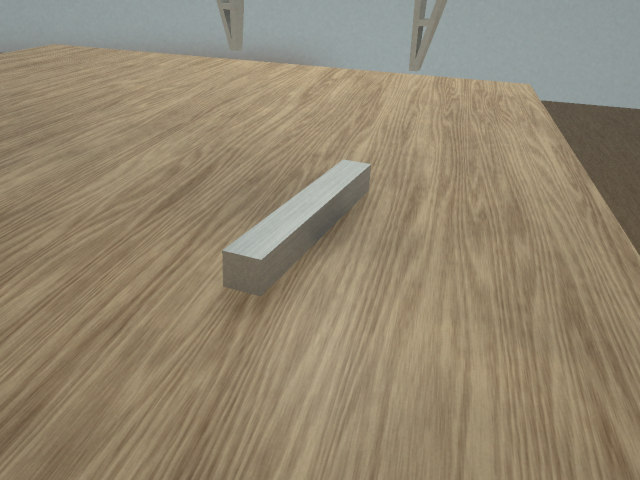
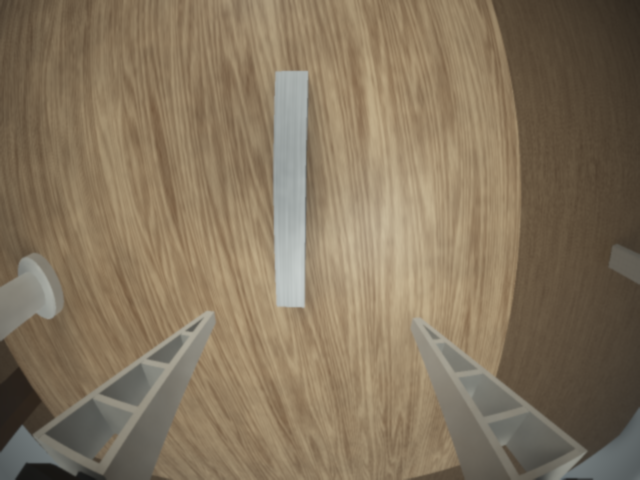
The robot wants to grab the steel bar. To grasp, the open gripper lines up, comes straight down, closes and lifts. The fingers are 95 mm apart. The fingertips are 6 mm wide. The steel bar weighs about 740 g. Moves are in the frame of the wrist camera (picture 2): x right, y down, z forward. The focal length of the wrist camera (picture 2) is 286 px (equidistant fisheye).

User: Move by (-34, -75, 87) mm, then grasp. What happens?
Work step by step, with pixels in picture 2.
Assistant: Open fingertips: (214, 192) and (333, 194)
Their height above the table: 12 mm
Way in: clear.
The fingers overlap it by 10 mm from their tips.
Width at the pads: 23 mm
Once gripped, the pads press on it head-on.
Weight: about 740 g
Center of mass: (290, 193), 0 mm horizontally from the middle of where it's gripped
The pads can hold that.
Answer: It's held firmly, and lifts cleanly.

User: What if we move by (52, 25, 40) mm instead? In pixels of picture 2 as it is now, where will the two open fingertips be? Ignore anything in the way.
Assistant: (322, 341) and (462, 336)

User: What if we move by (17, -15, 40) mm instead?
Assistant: (263, 276) and (417, 279)

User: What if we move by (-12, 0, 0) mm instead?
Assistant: (192, 315) and (387, 324)

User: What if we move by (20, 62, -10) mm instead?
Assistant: (259, 437) and (440, 431)
